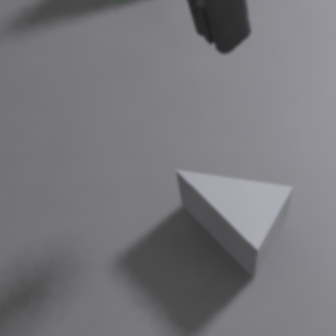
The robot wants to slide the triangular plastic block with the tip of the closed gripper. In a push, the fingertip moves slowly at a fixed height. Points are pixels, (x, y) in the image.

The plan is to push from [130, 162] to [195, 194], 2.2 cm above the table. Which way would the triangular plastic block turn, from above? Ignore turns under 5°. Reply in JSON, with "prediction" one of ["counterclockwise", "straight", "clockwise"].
{"prediction": "straight"}
